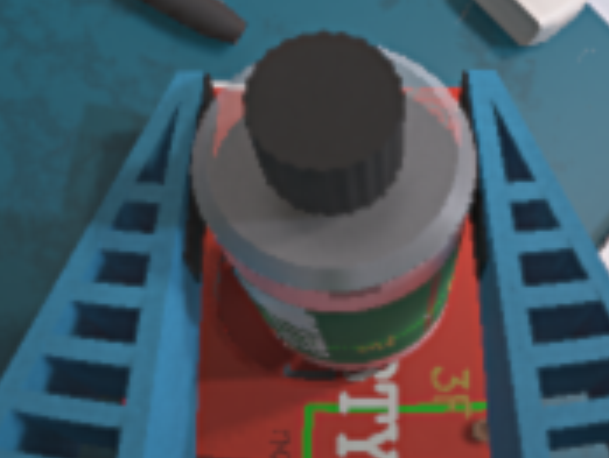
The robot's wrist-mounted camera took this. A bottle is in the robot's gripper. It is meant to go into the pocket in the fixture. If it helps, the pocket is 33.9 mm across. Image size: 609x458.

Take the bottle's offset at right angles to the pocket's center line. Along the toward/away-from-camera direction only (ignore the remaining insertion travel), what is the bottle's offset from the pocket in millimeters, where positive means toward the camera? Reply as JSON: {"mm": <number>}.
{"mm": 1.3}
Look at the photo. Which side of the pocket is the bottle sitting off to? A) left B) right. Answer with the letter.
B
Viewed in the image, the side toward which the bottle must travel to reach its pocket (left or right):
Left
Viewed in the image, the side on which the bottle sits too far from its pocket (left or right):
Right
